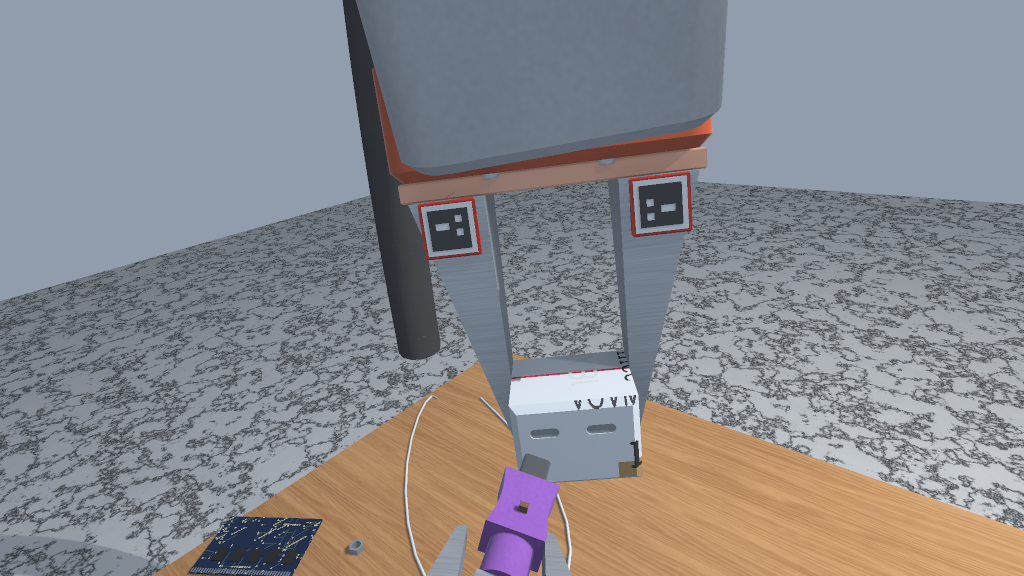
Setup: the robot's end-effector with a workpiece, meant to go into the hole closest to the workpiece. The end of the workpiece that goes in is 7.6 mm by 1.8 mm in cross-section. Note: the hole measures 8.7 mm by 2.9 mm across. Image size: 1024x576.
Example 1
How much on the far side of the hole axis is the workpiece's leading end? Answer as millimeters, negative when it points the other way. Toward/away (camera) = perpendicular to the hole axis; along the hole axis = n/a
-0.3

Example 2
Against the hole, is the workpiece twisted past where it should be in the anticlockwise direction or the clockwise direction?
clockwise

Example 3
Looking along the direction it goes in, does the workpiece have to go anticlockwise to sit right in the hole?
Yes

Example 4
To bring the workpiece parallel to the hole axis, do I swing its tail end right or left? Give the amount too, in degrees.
Right, 10.5°

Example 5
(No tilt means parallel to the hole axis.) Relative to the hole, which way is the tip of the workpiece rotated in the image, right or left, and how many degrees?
Right, 10.5 degrees

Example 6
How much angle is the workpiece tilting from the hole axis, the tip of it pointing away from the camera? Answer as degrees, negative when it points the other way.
-0.6

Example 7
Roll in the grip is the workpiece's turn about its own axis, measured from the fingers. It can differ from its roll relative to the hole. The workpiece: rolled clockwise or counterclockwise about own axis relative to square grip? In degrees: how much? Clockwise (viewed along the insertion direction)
Clockwise, 9.2°
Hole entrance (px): [544, 433]
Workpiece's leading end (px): [537, 459]
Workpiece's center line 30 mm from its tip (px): [513, 541]
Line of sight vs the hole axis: 34.7°
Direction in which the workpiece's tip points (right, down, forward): [0.23, -0.34, 0.91]
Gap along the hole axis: 12.6 mm
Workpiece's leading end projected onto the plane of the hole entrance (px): [537, 432]
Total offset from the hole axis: 2.2 mm
